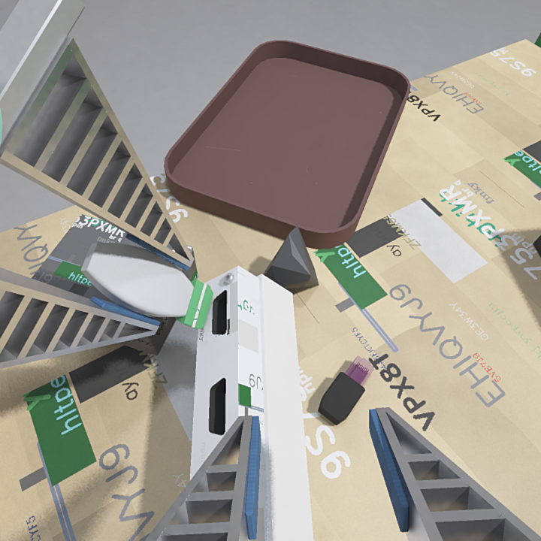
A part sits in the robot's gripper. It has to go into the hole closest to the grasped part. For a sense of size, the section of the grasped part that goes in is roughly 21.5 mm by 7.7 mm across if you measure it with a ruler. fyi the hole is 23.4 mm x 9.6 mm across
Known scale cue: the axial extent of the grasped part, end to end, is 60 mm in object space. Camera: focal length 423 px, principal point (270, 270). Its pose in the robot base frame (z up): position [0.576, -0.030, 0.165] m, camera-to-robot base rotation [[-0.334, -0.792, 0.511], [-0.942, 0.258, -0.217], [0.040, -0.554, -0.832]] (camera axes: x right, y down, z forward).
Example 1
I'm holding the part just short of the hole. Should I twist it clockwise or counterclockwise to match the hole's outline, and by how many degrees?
Counterclockwise, 19.2 degrees.
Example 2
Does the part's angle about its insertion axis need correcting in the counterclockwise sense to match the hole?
Yes.
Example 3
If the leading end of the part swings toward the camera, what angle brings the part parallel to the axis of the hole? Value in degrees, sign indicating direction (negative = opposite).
-0.7
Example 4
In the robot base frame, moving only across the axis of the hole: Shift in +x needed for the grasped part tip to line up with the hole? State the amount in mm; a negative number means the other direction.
-5.1
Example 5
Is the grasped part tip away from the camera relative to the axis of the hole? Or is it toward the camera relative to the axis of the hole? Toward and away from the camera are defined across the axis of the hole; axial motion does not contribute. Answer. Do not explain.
away
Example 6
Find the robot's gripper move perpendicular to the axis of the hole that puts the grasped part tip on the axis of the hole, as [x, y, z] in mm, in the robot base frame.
[-5.1, -4.3, 4.7]
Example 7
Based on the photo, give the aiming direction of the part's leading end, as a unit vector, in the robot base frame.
[-0.19, -0.63, -0.75]
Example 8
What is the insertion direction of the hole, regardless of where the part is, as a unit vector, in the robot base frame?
[-0.19, -0.62, -0.76]
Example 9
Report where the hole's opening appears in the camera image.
(219, 313)
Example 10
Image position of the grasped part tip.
(204, 310)
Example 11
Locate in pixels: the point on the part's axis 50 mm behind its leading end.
(112, 267)
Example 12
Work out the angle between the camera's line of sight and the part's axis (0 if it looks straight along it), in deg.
53.6°
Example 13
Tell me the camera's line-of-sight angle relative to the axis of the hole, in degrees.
50.9°
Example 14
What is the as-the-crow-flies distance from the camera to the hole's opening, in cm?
20.0 cm
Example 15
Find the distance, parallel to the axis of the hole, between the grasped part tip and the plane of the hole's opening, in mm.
2.6 mm
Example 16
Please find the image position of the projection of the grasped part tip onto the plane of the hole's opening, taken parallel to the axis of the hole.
(208, 312)
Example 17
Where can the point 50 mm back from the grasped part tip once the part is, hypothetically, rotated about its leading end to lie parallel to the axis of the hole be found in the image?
(114, 266)
